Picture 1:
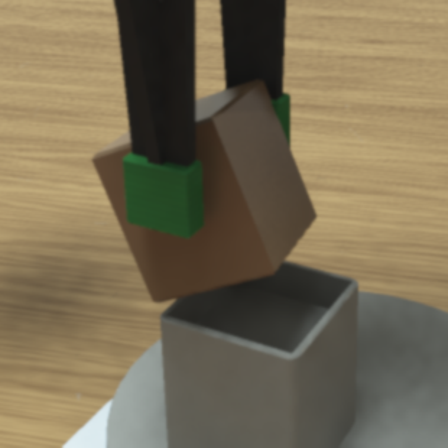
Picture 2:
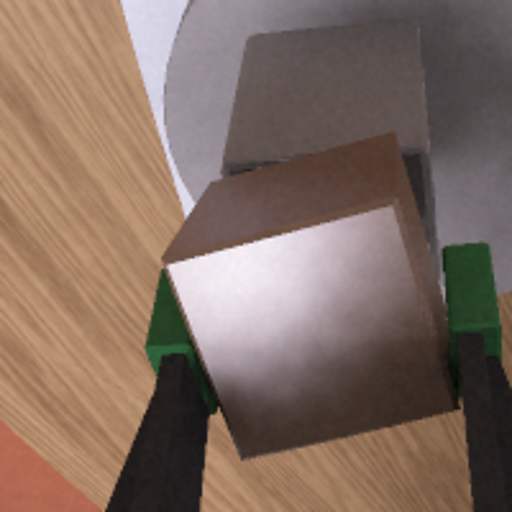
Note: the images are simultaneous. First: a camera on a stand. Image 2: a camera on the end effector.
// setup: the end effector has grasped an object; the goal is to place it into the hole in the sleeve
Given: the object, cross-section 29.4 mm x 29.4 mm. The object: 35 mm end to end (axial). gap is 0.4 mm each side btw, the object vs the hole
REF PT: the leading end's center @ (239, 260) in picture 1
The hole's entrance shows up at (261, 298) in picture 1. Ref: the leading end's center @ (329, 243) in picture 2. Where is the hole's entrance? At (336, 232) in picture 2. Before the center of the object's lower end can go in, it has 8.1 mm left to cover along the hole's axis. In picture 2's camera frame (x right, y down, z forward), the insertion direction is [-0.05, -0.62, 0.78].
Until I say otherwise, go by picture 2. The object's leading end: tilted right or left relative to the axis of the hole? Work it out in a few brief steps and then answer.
Leading end at (329, 243)
30 mm back along its center line: (315, 324)
If it were straight, that would be at (325, 400)
The difference has a component of 10.6 px left
At about 7.73 px/mm, that's 10.6 / 7.73 = 1.4 mm
Its rear end leans asin(1.4 / 30) = 3° that way, so its leading end points right
Final answer: right

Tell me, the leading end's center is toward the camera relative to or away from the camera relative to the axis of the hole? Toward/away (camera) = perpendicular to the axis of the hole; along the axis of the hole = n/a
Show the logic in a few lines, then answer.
Picture 2: leading end at (329, 243), hole at (336, 232)
Picture 1: leading end at (239, 260), hole at (261, 298)
Let g be the gap along the axis, d the offset away from picture 2's camera, and s the offset to the right in picture 2
s ≈ -1.1 mm
In picture 2 it looks 1.8 mm out along the axis: 0.69 g + 0.72 d = 1.8
In picture 1 it looks 8.1 mm out along the axis: 0.84 g - 0.34 d + 0.43 s = 8.1
Solving: g = 8.1 mm, d = -5.2 mm
Final answer: toward

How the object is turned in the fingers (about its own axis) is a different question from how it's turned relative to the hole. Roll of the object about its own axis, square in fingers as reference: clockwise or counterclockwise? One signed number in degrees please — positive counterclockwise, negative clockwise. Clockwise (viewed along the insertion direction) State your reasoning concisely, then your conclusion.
Across its leading end, its midline runs from (245, 265) to (415, 220)
Square in the fingers, that would run from (242, 251) to (418, 235)
So it's rolled about 10° counterclockwise
Final answer: 10

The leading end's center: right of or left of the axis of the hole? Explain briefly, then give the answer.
Leading end at (329, 243), hole at (336, 232)
Gap along the axis ≈ 8.1 mm
Pushed straight in, it lands at (330, 208)
Its miss has a component of 6.5 px left
Scale that way ≈ 6.09 px/mm
Offset = 6.5 / 6.09 = 1.1 mm
Final answer: left

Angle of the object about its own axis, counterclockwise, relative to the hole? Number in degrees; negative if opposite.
10

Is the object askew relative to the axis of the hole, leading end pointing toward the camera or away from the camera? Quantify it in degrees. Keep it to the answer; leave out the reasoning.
24° away

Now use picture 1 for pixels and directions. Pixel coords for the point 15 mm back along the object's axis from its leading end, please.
(213, 198)

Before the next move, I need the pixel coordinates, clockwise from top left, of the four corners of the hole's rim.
(165, 315), (235, 250), (352, 281), (292, 353)

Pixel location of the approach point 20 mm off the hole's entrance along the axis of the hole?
(260, 217)

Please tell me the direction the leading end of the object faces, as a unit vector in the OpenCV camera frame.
[0.36, 0.92, 0.16]

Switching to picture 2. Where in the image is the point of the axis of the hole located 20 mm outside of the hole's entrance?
(334, 323)

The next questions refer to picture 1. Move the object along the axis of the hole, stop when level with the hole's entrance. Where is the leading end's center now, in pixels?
(239, 292)
